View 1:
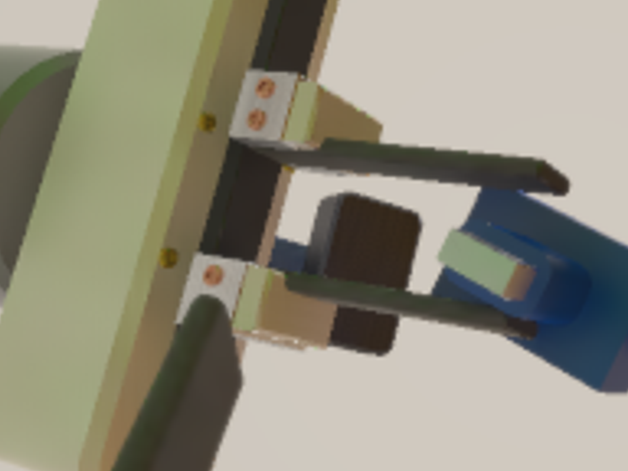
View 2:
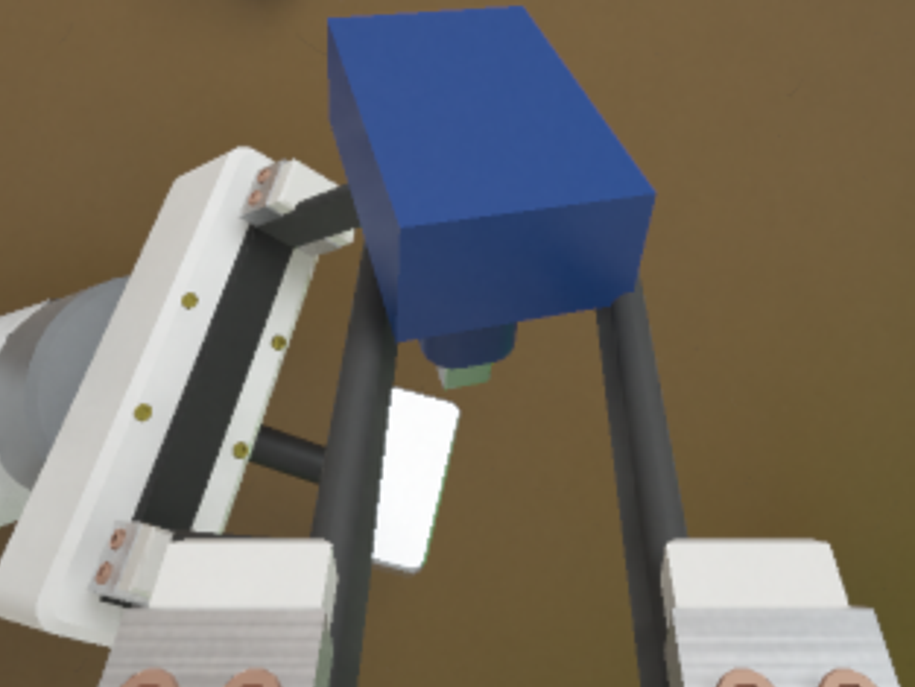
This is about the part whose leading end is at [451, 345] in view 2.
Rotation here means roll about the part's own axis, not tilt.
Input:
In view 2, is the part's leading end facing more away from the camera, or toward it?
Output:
Away
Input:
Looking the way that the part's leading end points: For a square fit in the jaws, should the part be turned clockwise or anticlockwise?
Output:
Clockwise
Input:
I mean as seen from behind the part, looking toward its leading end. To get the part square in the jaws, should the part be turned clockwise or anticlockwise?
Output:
Clockwise
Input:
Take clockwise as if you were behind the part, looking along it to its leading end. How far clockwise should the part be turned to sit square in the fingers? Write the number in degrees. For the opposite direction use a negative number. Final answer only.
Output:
17.7
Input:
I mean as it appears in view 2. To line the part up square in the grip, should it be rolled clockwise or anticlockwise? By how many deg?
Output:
17.7 degrees clockwise
